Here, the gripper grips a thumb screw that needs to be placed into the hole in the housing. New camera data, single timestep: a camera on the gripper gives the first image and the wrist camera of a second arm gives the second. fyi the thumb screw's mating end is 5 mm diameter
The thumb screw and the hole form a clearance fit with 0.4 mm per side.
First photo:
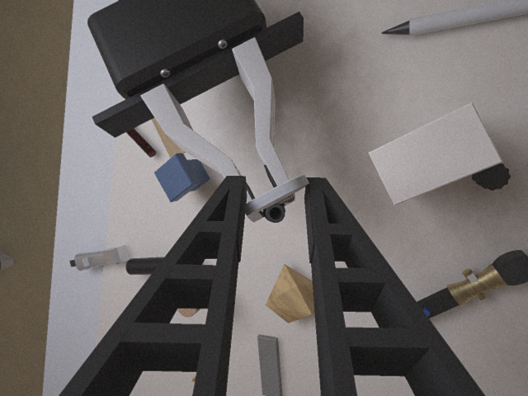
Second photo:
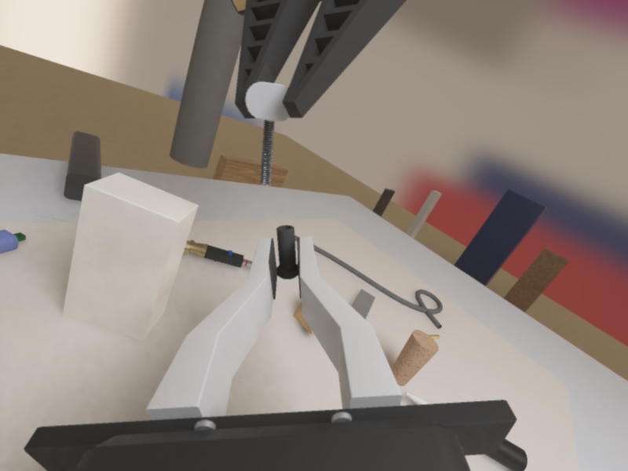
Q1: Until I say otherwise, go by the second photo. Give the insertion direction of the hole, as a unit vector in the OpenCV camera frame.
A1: [0.03, 0.94, 0.34]

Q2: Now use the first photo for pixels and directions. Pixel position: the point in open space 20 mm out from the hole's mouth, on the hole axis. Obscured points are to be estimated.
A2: x=277, y=216

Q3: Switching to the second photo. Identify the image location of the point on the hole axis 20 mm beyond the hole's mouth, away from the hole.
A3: x=282, y=187

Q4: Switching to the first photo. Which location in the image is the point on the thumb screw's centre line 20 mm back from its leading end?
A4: x=282, y=195

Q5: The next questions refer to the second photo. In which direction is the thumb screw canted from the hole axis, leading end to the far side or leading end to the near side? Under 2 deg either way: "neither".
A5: far side

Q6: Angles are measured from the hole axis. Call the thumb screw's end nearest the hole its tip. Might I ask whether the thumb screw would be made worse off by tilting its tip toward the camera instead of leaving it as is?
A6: No

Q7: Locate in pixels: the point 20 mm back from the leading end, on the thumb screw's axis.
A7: x=268, y=139

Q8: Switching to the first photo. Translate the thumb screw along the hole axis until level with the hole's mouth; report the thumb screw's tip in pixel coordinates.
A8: x=285, y=196

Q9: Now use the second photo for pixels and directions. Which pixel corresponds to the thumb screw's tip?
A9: x=265, y=184

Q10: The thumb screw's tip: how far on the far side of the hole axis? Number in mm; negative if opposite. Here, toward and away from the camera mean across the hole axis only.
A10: -4

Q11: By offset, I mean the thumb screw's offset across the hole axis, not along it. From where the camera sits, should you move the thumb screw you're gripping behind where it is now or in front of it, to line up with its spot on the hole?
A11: Behind

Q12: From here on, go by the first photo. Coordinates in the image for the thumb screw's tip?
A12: x=288, y=196

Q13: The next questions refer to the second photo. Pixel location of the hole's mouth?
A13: x=285, y=227

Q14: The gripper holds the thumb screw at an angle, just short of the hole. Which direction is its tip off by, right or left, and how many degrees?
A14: Left, 9 degrees

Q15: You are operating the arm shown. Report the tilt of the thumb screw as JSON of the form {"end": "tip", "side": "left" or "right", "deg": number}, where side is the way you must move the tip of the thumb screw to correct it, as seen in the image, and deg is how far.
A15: {"end": "tip", "side": "right", "deg": 9}

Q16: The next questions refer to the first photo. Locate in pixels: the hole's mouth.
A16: x=275, y=213

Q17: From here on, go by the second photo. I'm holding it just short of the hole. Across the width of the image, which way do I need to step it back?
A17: To the right.

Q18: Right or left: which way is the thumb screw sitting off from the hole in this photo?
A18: left

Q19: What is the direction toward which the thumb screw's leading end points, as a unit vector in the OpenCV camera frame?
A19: [-0.13, 0.90, 0.42]

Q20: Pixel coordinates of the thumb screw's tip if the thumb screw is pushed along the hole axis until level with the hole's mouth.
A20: x=269, y=231

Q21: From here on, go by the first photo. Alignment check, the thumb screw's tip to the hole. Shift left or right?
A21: left

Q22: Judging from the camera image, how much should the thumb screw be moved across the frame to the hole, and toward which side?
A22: 4 mm toward the left
